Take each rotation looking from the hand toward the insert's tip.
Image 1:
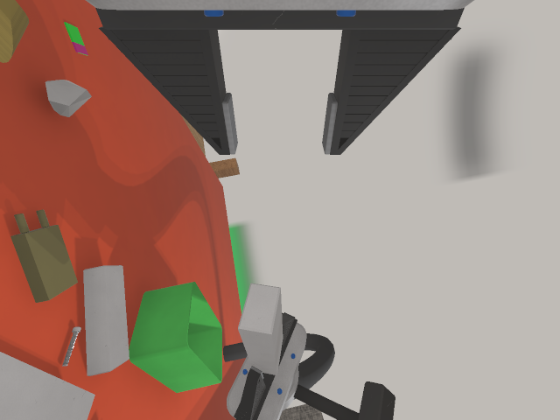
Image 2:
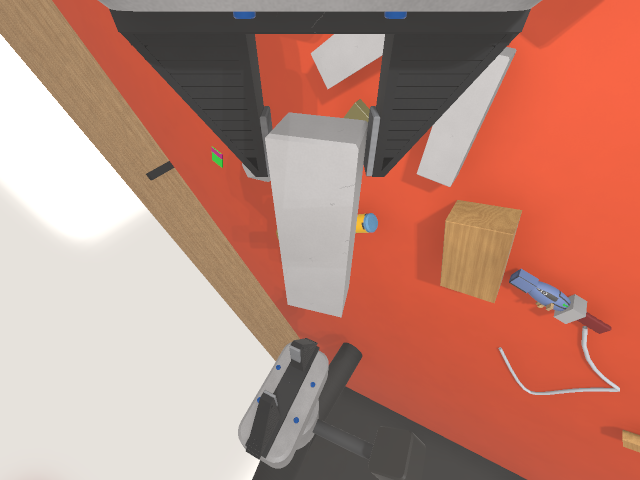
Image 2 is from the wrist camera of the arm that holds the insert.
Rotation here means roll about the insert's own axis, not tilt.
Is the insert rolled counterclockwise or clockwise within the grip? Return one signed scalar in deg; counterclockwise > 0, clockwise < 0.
-15

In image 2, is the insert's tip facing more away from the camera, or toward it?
away
